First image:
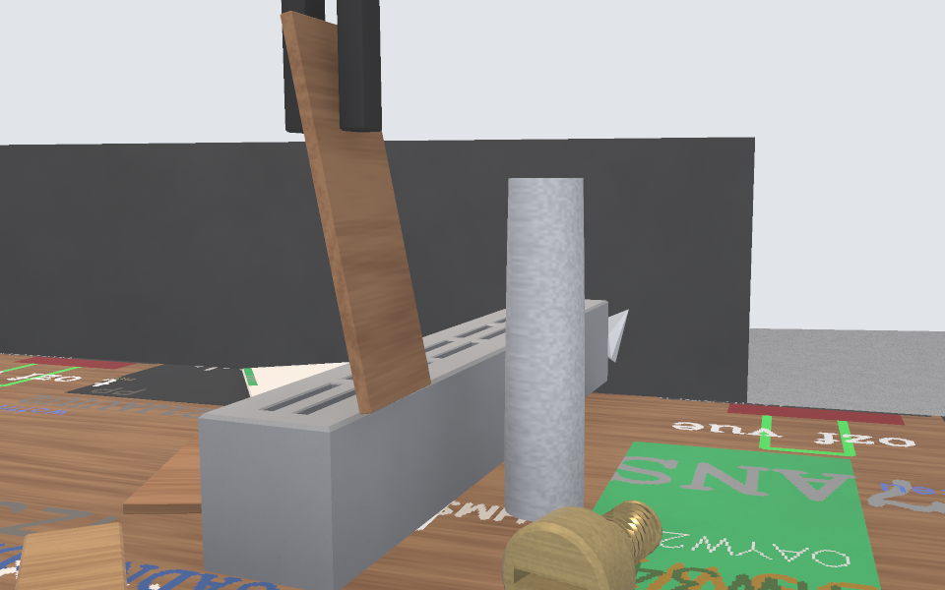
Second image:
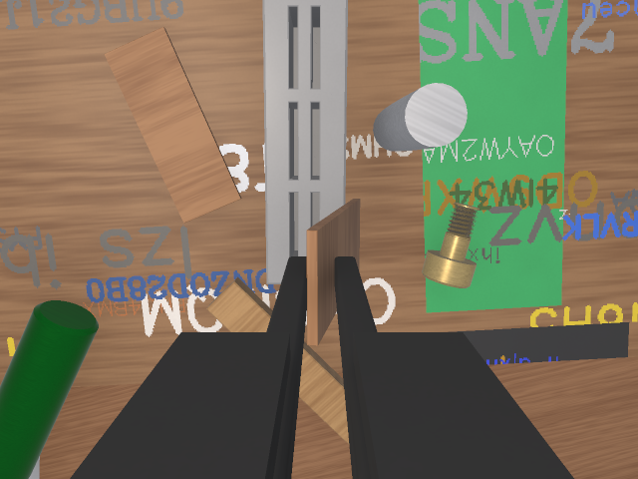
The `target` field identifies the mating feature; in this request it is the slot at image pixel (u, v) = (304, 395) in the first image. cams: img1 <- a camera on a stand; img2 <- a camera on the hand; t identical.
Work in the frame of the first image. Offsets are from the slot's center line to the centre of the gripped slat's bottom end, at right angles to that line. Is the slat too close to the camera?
Yes.
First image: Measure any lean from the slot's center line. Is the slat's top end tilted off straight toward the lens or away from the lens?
Away from the lens, 5.4 degrees.
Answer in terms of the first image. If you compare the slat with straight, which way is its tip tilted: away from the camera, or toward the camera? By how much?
Toward the camera, 5.4 degrees
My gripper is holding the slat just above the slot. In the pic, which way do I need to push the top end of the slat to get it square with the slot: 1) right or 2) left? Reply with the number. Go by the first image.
1
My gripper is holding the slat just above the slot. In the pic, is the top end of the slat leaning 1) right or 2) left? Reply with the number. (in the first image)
2
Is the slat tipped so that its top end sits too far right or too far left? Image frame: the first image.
left
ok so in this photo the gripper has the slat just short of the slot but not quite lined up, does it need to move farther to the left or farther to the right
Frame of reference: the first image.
farther to the left
